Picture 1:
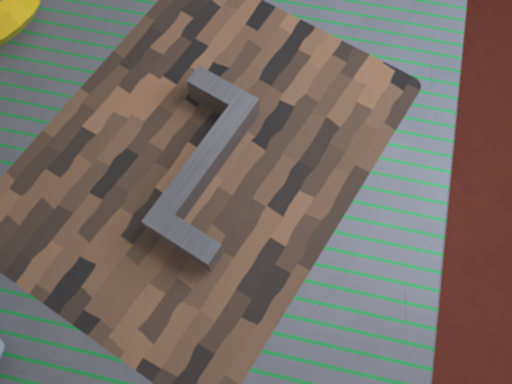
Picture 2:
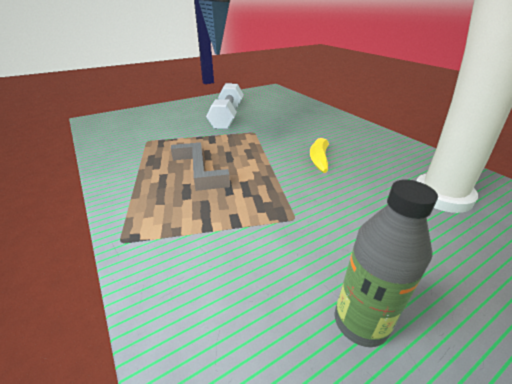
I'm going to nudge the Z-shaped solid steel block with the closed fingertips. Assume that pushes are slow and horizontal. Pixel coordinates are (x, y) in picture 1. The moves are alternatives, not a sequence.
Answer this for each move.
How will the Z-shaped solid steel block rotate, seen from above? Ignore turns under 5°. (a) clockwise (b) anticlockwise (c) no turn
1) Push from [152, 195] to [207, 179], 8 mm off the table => b
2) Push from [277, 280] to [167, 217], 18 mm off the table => a
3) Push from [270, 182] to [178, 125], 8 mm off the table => b
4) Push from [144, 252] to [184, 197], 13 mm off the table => c
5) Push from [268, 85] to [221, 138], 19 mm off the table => c
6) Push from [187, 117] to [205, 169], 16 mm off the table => c
